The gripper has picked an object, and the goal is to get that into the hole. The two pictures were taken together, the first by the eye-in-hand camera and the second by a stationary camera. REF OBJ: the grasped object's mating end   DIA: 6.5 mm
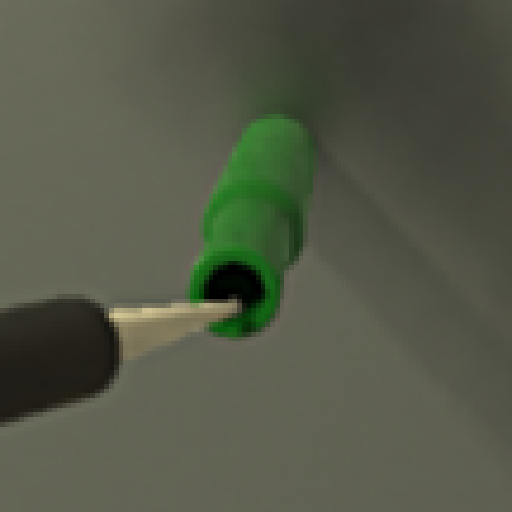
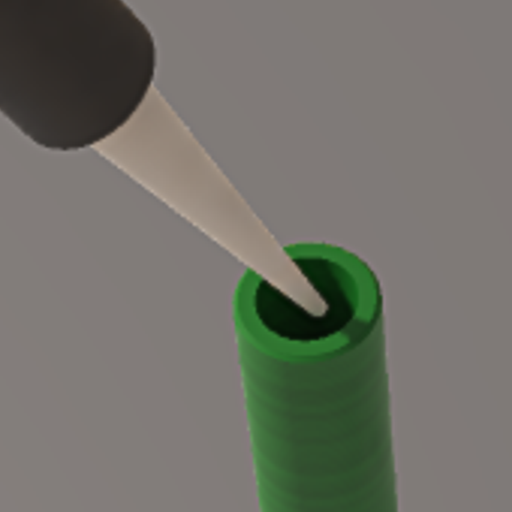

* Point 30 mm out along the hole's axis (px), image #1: x=214, y=355
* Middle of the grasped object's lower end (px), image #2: x=318, y=308
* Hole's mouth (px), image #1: x=234, y=293
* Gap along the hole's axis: 0.0004 m
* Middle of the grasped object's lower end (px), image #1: x=235, y=307
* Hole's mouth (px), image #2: x=306, y=298

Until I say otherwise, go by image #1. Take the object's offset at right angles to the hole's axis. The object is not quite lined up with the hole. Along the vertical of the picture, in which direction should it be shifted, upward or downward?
Upward

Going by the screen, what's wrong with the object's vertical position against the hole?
It's low
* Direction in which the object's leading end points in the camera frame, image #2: [0.46, 0.43, 0.77]
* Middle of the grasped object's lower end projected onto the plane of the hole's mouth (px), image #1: x=235, y=306
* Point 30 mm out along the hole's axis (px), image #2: x=279, y=40

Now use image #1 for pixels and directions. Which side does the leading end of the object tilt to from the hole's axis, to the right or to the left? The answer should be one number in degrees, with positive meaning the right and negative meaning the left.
23.3

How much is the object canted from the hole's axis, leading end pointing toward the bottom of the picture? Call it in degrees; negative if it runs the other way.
3.2

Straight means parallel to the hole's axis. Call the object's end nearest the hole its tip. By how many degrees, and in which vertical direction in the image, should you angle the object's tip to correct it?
3.2° up
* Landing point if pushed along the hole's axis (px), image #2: x=319, y=312
